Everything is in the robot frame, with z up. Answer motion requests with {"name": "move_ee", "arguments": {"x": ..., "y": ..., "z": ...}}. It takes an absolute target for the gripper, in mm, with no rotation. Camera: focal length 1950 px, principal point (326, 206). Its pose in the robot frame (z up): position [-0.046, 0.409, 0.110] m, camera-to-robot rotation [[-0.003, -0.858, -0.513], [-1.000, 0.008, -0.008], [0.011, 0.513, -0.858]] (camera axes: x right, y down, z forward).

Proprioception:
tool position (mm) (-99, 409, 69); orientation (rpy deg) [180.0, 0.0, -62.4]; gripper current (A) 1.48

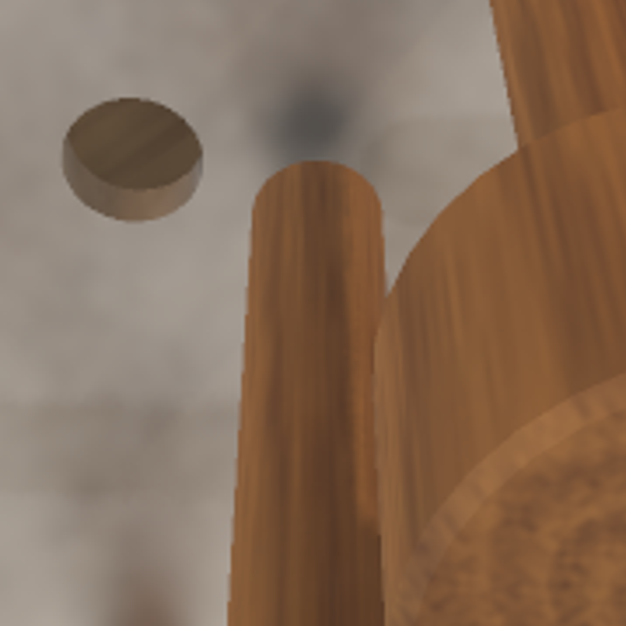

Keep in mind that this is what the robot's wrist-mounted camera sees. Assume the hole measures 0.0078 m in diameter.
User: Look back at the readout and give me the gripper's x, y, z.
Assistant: (-99, 409, 69)
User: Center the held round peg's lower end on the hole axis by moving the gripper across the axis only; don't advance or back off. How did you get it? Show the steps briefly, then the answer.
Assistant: Now at (-99, 409, 69)
Move by (1, 10, 0)
x: -99 + 1 = -98
y: 409 + 10 = 419
z: 69 + 0 = 69
Answer: {"name": "move_ee", "arguments": {"x": -98, "y": 419, "z": 69}}
